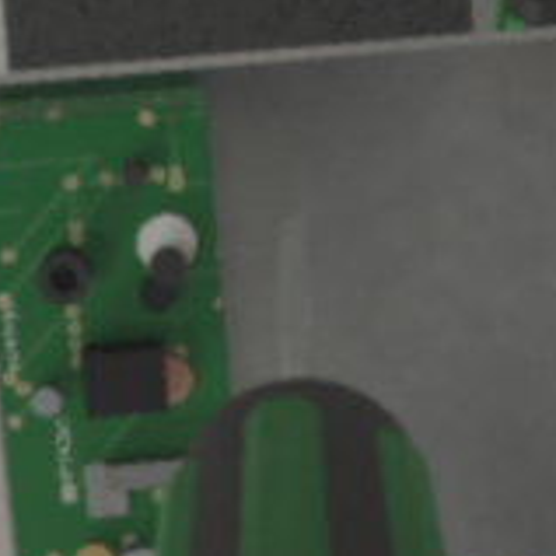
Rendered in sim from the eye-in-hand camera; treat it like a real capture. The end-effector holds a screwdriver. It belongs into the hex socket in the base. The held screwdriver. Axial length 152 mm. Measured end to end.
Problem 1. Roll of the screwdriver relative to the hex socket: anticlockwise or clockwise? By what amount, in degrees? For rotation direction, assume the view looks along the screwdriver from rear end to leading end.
Unclear from this view: somewhere between 8 degrees clockwise and 26 degrees anticlockwise. A closer look or another angle would help.

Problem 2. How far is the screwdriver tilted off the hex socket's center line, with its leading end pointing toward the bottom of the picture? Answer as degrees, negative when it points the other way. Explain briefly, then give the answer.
Leading end at [291, 227]
50 mm back along its center line: [296, 361]
If it were straight, that would be at [318, 348]
The difference has a component of 12.8 px toward the bottom of the picture
At about 10.77 px/mm, that's 12.8 / 10.77 = 1.2 mm
Its rear end leans asin(1.2 / 50) = 1° that way, so its leading end points toward the top of the picture
Answer: -1

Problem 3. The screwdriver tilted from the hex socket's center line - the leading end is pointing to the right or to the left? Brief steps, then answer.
Leading end at [291, 227]
50 mm back along its center line: [296, 361]
If it were straight, that would be at [318, 348]
The difference has a component of 22.1 px to the left
At about 11.13 px/mm, that's 22.1 / 11.13 = 2.0 mm
Its rear end leans asin(2.0 / 50) = 2° that way, so its leading end points to the right
Answer: right

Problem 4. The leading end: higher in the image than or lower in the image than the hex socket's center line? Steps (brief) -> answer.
Leading end at [291, 227], hex socket at [63, 280]
Gap along the axis ≈ 28.0 mm
Pushed straight in, it lands at [281, 179]
Its miss has a component of 96.6 px toward the top of the picture
Scale that way ≈ 7.7 px/mm
Offset = 96.6 / 7.7 = 12.5 mm
Answer: higher

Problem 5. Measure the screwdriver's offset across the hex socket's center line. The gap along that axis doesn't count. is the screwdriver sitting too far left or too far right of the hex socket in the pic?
too far right
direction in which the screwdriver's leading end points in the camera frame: [-0.04, -0.20, 0.98]
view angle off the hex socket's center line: 14 degrees
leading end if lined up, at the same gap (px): [48, 339]
